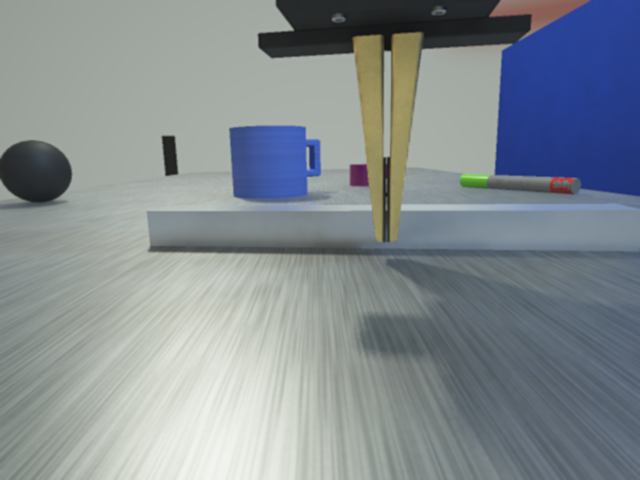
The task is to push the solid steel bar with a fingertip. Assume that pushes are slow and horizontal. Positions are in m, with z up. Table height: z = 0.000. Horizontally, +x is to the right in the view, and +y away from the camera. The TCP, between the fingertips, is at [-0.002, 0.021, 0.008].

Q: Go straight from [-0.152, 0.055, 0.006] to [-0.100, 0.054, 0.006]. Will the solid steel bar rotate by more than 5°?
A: No
